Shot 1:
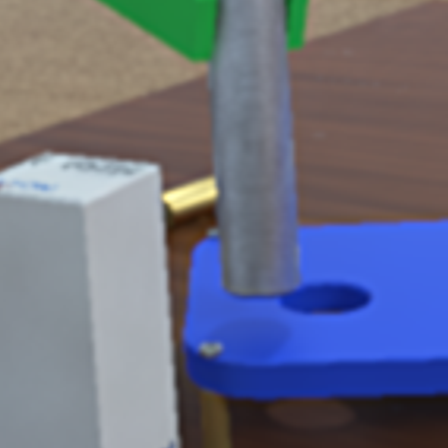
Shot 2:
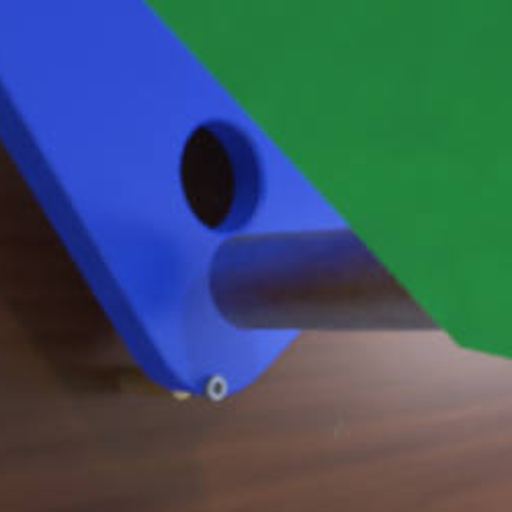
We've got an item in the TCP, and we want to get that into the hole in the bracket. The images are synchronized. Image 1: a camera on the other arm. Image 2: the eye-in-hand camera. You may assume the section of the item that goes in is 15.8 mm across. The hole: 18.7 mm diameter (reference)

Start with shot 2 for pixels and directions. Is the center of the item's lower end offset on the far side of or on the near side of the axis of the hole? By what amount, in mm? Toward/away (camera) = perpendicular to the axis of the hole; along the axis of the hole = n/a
Near side, 4.8 mm

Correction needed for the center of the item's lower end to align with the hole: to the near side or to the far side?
Far side

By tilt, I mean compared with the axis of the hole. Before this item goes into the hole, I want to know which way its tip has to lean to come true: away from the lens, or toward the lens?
Toward the lens

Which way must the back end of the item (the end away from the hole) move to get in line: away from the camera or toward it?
Away from the camera

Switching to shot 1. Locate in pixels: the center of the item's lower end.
(261, 289)

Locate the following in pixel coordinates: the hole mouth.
(324, 297)

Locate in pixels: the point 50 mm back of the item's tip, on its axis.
(246, 38)

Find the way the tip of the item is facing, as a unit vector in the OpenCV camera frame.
[0.07, 0.99, 0.08]

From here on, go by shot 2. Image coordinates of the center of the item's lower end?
(241, 282)

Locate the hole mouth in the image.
(225, 177)

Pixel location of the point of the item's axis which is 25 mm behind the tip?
(361, 278)

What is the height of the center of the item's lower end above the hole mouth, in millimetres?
6.8 mm

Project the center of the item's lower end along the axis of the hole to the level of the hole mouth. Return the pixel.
(210, 281)

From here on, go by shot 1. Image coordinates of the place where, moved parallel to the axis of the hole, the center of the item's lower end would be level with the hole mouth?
(263, 321)

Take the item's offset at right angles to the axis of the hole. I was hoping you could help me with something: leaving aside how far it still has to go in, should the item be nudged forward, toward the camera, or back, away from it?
back

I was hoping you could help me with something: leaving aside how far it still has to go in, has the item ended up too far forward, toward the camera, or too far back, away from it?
forward

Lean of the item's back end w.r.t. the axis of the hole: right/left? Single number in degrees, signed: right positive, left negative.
0
